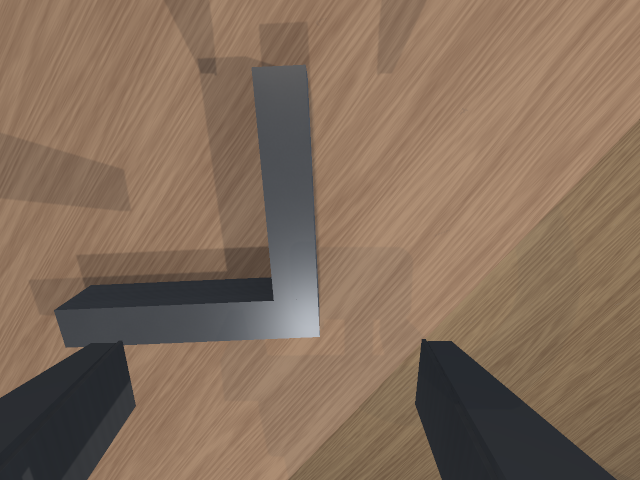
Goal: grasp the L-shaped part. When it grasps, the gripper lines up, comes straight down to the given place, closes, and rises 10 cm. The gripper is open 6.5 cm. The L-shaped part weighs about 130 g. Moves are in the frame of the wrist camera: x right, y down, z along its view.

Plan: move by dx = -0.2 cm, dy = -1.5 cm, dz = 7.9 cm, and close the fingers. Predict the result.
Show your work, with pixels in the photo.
Open fingertips: [222, 273] and [364, 272]
Their height above the table: 3.4 cm
Way in: clear.
Between the pads: nothing. They close 0.5 cm short of it.
Answer: The fingers miss it, and close on air.

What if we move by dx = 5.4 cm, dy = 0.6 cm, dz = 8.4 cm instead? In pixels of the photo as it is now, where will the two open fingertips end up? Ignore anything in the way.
[344, 316] and [482, 316]

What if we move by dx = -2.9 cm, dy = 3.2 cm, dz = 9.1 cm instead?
[173, 365] and [306, 364]

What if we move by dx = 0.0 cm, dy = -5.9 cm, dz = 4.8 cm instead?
[202, 160] and [380, 159]
